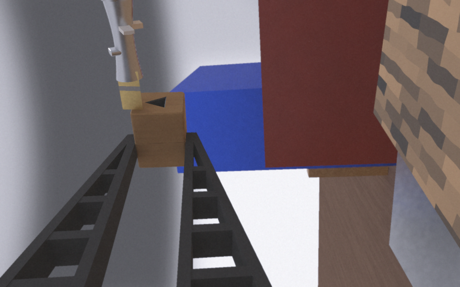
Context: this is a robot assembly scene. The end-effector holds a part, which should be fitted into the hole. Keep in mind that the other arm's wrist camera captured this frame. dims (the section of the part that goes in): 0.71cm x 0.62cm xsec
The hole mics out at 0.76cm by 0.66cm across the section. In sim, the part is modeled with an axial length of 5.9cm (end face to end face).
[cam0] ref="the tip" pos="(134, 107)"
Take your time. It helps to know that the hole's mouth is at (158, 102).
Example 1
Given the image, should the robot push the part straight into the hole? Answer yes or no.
No. Turn the part 24° clockwise, as seen from its tail end. Move the part 8.8 mm right and 2.7 mm away from the camera. Then slide it straight in.

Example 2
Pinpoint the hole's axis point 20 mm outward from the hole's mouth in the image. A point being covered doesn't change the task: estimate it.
(153, 49)

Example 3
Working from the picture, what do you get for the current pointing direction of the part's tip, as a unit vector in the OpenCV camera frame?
[-0.02, 0.83, 0.56]

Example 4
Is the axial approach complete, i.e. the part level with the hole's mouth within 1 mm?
Yes

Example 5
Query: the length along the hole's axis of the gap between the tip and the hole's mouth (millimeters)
0.4

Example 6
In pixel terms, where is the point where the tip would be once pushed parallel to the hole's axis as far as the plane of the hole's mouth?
(134, 108)
